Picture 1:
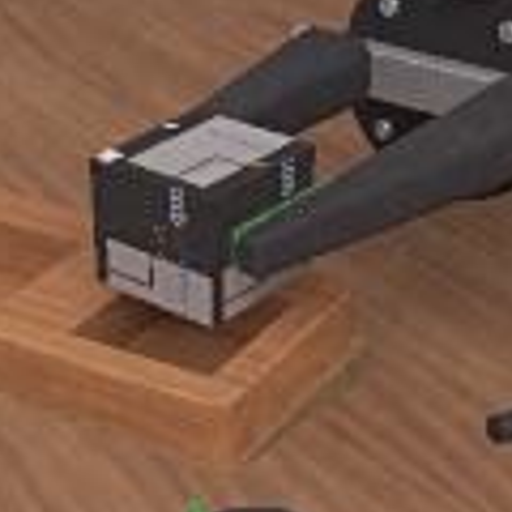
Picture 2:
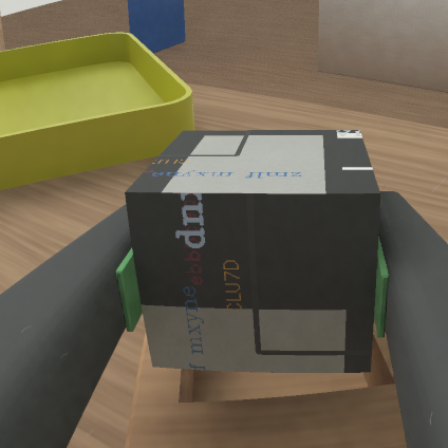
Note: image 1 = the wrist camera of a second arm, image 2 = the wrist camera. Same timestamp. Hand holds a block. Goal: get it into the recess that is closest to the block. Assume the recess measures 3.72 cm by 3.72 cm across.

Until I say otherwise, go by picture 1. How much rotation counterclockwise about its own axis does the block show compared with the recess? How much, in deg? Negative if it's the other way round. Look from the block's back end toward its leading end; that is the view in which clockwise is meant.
-9
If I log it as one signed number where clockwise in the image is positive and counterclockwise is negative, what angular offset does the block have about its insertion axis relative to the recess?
9°
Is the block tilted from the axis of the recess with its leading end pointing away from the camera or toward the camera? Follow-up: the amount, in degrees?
0°
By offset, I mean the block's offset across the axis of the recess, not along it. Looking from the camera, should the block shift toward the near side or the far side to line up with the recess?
Near side
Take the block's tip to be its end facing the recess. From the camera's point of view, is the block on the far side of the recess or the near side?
The far side
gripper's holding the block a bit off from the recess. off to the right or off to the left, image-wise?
to the right
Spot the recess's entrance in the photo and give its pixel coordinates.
(183, 317)
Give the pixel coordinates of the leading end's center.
(203, 273)
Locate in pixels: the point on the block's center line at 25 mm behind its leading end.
(202, 171)
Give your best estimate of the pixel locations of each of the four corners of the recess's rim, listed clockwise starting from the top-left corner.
(68, 333), (158, 264), (296, 301), (210, 377)
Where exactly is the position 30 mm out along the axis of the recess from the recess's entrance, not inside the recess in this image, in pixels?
(180, 196)
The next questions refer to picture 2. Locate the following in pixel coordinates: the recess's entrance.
(277, 334)
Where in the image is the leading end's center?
(267, 313)
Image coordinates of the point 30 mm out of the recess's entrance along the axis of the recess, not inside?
(272, 192)
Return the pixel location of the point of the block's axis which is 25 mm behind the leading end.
(262, 182)
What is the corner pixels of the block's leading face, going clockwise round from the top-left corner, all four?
(194, 266), (356, 268), (370, 372), (152, 367)
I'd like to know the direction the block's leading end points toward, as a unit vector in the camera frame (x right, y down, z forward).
[0.00, 0.95, 0.30]
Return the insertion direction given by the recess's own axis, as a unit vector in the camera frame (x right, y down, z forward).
[0.00, 0.95, 0.30]
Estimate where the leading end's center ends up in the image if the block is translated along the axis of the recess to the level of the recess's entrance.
(269, 352)
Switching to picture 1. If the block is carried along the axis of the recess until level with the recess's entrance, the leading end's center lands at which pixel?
(204, 308)
